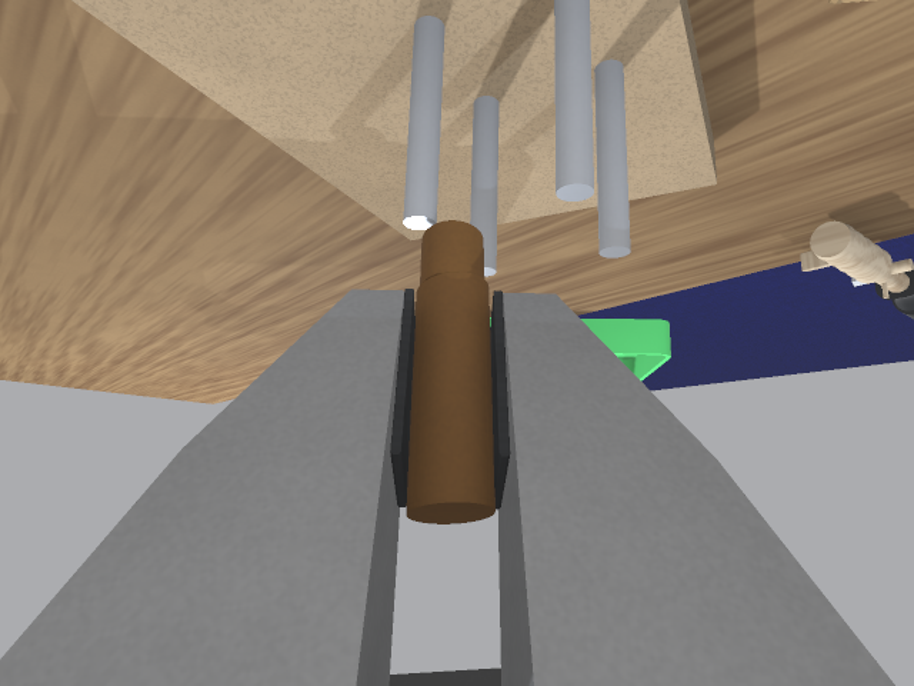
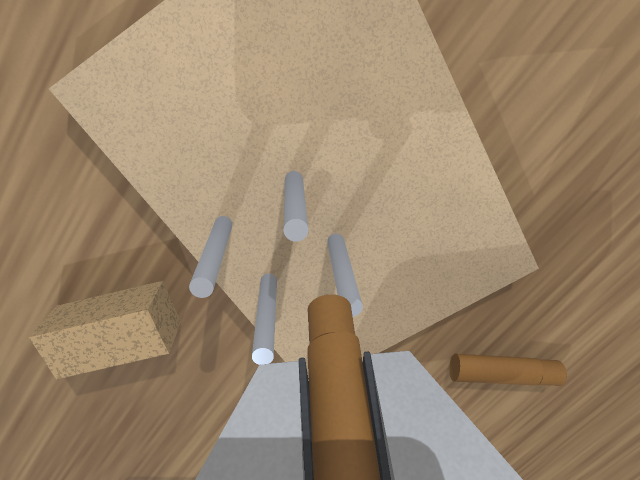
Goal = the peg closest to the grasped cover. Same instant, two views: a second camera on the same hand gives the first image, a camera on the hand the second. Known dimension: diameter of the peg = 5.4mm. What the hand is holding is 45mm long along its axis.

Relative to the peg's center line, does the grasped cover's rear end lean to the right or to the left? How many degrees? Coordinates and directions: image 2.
3° left
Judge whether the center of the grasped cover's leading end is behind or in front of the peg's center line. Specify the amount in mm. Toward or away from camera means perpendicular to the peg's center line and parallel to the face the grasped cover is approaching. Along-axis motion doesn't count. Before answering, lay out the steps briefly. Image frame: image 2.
Image 2: leading end at (329, 307), peg at (351, 307)
Image 1: leading end at (452, 240), peg at (419, 223)
Let g be the gap along the axis, d the offset away from image 2's camera, and s the offset to the right in image 2
s ≈ -5.1 mm
In image 2 it looks -1.1 mm out along the axis: 0.57 g + 0.82 d + 0.04 s = -1.1
In image 1 it looks 2.4 mm out along the axis: 0.91 g - 0.41 d + 0.07 s = 2.4
Solving: g = 1.9 mm, d = -2.4 mm
=> 2.4 mm in front
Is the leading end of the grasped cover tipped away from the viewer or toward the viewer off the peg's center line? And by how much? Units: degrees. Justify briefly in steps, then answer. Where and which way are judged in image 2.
If it were straight, the grasped cover would be seen about 34° from end-on
It's seen about 52° from end-on
Its rear end leans 52 - 34 = 18° away from the viewer, so its leading end points toward the viewer
=> 18° toward
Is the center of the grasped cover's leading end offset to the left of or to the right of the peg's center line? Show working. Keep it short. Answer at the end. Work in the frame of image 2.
Leading end at (329, 307), peg at (351, 307)
Gap along the axis ≈ 1.9 mm
Pushed straight on, it lands at (328, 303)
Its miss has a component of 21.7 px to the left
Scale that way ≈ 4.21 px/mm
Offset = 21.7 / 4.21 = 5.2 mm
=> Left
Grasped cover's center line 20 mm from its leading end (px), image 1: (451, 344)
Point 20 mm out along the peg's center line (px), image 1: (413, 343)
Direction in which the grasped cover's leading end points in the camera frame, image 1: [0.00, -0.85, 0.52]
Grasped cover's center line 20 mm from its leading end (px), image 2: (337, 387)
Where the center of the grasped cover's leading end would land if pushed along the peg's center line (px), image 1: (453, 229)
